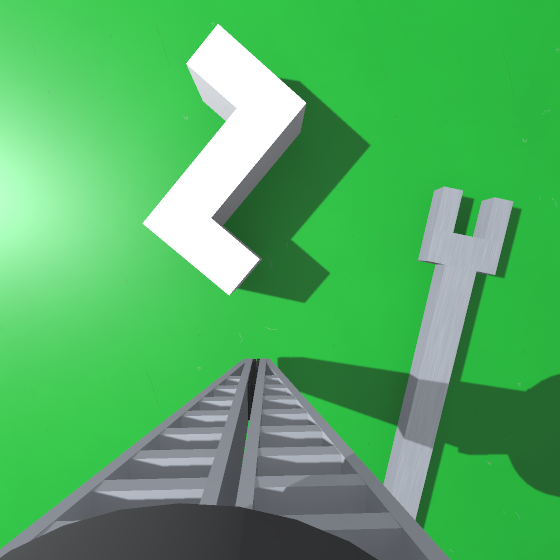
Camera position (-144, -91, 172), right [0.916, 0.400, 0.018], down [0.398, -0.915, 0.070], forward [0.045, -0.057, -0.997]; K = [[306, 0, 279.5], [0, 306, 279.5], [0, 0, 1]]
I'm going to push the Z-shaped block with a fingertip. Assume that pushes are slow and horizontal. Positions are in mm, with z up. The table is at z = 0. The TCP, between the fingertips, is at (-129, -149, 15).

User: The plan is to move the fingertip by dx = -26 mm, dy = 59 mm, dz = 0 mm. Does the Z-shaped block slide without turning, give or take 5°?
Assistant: Yes

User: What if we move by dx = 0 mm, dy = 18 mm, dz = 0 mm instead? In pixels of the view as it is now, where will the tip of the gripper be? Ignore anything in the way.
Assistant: (270, 342)

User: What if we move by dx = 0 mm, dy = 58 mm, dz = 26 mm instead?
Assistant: (306, 274)

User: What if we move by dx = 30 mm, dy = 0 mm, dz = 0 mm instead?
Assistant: (308, 395)

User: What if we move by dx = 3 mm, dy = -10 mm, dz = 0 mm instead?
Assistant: (254, 392)

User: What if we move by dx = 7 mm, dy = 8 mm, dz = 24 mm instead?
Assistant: (275, 381)
